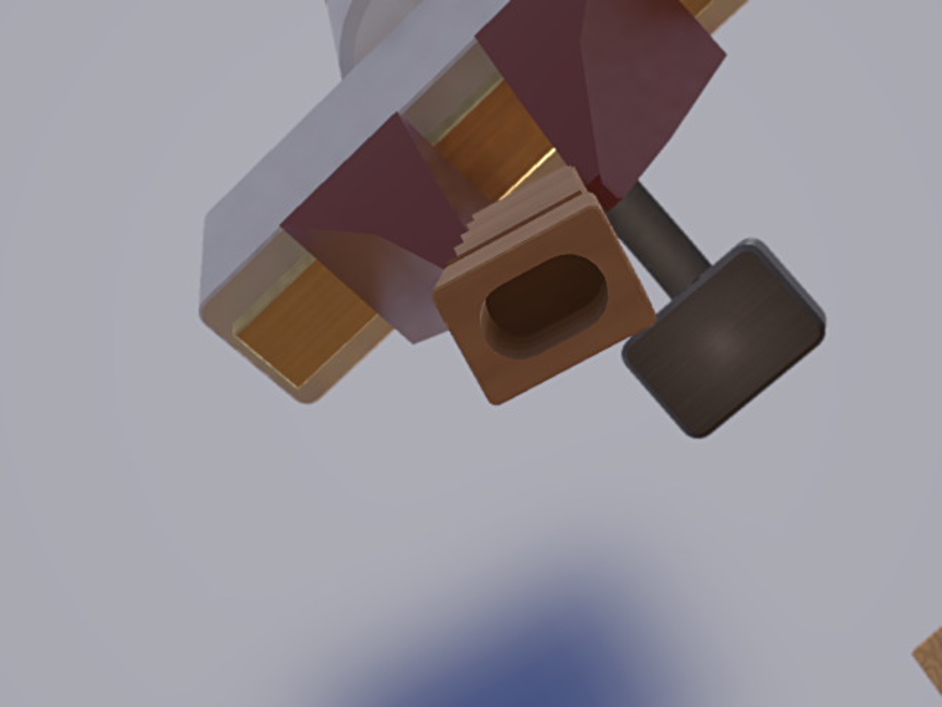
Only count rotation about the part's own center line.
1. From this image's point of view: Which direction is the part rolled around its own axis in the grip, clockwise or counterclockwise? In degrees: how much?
Clockwise, 15°
